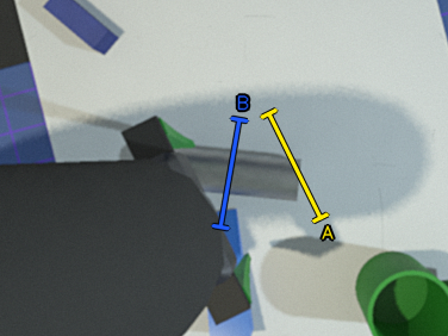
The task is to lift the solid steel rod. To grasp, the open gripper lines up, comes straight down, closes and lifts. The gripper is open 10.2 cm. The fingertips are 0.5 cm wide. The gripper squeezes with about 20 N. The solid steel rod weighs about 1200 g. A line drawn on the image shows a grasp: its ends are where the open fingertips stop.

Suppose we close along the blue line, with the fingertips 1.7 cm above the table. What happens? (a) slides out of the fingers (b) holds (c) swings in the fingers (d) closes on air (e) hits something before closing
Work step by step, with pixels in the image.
Open fingertips: (220, 227) and (239, 119)
Way in: clear.
The fingers overlap it by 2.2 cm from their tips.
Width at the pads: 3.9 cm
Once gripped, the pads press on it head-on.
Weight: about 1200 g
Center of mass: (232, 173), 0.3 cm horizontally from the middle of where it's gripped
The pads can hold that.
Answer: b
